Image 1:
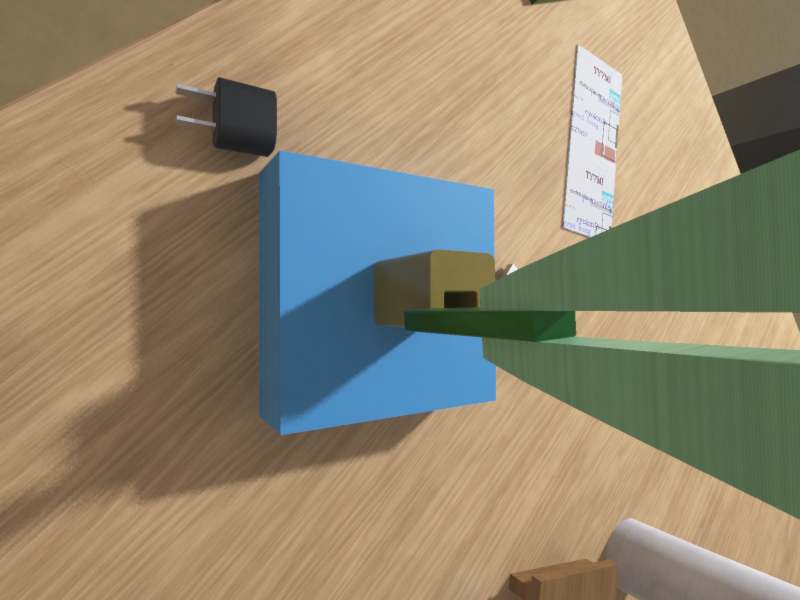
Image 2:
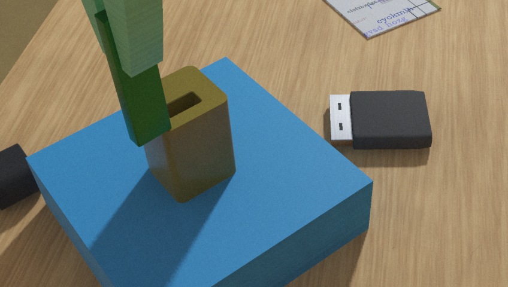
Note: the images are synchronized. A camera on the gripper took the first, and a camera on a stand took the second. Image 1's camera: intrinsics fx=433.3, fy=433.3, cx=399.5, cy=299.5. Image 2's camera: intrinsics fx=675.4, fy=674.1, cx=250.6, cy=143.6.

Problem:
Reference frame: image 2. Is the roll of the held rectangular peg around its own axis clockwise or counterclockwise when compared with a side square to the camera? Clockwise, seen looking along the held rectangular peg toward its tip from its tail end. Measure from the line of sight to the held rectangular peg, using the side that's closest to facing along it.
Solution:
Counterclockwise

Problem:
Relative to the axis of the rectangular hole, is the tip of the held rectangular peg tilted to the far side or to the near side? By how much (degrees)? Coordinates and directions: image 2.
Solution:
Far side, 0.1 degrees

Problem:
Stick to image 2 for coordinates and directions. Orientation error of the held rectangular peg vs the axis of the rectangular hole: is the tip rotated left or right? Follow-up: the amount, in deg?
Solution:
Right, 0.3 degrees

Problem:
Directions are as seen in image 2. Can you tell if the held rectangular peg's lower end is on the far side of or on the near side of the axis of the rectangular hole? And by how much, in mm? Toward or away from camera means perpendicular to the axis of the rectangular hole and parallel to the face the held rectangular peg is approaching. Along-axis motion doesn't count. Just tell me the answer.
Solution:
Near side, 12.5 mm

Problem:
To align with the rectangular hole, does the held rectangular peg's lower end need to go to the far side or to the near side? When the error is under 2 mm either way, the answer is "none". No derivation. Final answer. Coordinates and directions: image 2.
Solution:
Far side

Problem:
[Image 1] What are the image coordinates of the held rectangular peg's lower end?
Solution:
(422, 319)

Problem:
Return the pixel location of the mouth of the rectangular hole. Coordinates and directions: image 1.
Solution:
(461, 301)

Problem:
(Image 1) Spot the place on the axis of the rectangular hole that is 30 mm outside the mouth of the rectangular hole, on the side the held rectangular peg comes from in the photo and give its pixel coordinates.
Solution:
(522, 300)

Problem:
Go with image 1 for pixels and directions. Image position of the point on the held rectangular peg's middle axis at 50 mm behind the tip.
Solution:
(533, 323)

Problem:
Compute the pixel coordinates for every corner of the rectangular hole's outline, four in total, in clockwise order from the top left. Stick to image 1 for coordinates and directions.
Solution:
(444, 291), (476, 291), (477, 311), (444, 311)

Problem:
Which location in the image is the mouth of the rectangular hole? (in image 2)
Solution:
(180, 104)

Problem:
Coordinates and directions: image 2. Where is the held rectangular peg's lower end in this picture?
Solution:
(150, 132)

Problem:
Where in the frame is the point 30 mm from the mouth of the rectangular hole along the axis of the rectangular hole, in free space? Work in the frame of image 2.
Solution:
(169, 44)

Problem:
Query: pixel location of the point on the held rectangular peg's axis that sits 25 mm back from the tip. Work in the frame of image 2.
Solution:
(138, 83)

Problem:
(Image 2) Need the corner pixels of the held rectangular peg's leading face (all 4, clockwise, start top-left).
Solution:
(128, 137), (162, 118), (172, 127), (139, 147)

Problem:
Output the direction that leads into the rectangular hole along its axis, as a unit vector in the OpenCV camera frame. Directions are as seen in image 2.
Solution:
[0.07, 0.69, 0.72]

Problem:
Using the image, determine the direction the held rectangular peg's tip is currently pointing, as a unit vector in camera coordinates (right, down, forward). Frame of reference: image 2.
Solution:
[0.07, 0.69, 0.72]

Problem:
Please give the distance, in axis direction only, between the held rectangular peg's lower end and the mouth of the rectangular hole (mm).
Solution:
0.2 mm

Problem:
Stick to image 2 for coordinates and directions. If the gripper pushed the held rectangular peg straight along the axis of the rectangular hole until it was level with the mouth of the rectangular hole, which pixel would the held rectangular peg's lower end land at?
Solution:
(150, 133)

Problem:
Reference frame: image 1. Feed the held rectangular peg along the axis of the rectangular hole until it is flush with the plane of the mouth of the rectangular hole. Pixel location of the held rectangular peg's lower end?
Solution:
(422, 319)
